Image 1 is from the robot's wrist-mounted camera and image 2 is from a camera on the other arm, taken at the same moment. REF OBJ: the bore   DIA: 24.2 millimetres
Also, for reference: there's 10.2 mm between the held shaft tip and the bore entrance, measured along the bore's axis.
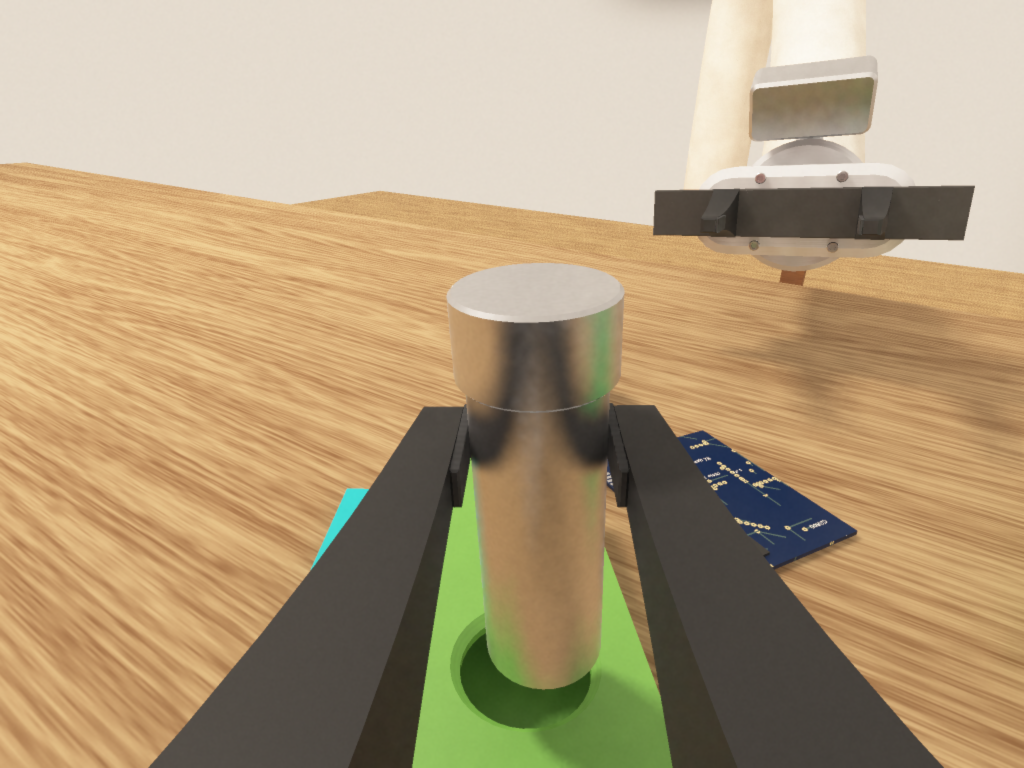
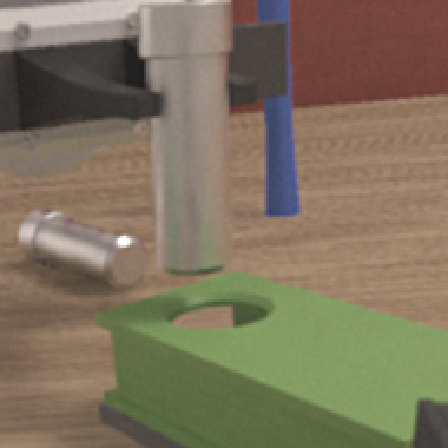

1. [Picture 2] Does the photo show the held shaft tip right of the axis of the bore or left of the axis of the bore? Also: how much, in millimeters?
left, 5 mm
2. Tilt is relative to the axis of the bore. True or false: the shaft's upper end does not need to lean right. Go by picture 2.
true
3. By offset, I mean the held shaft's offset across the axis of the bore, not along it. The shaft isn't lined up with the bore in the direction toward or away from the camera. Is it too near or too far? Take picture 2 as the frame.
Too far
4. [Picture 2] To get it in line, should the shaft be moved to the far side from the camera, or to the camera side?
To the camera side, 4 mm.
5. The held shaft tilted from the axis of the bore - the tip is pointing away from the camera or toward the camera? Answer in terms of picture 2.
toward
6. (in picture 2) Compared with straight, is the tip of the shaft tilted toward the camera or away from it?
The tip is tilted 3° toward the camera.
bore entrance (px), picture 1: [525, 660]
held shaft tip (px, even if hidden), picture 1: [544, 646]
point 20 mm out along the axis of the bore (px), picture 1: [528, 577]
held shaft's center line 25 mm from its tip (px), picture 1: [541, 530]
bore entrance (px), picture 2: [218, 310]
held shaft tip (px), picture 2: [194, 268]
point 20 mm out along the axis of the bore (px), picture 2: [212, 231]
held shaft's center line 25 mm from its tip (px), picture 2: [190, 167]
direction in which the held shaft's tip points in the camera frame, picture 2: [0.07, 0.95, 0.32]
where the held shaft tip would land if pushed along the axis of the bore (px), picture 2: [197, 307]
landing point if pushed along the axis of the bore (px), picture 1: [541, 688]
